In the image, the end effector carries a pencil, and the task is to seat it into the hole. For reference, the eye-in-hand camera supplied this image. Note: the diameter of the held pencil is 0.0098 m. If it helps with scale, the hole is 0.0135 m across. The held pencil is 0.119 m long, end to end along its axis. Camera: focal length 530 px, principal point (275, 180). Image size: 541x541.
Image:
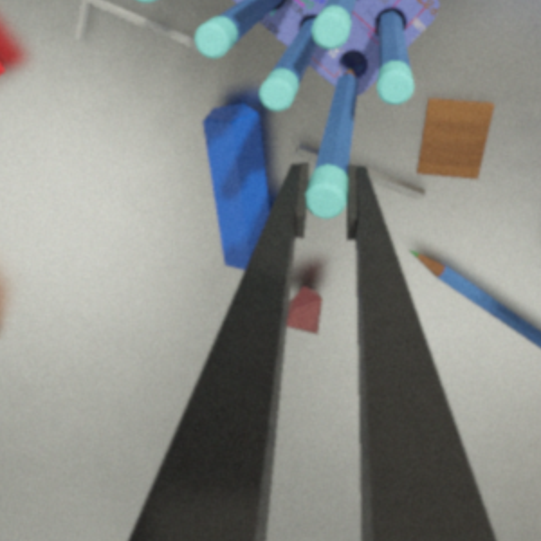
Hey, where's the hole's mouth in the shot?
(352, 65)

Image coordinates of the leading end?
(350, 70)

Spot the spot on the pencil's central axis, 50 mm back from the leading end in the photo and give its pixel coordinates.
(343, 107)

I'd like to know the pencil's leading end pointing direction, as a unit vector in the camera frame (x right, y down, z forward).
[0.17, -0.45, 0.88]

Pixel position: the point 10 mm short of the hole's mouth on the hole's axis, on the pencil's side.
(351, 71)

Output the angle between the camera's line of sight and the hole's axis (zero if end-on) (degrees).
15°

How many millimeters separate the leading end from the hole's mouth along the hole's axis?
Can't tell exactly from nearly end-on: about 0 to 11 mm. A side view would settle it.

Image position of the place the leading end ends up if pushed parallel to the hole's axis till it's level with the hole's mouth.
(351, 65)

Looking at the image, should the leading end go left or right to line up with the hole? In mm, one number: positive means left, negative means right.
-1

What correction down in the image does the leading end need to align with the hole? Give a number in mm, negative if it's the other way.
0
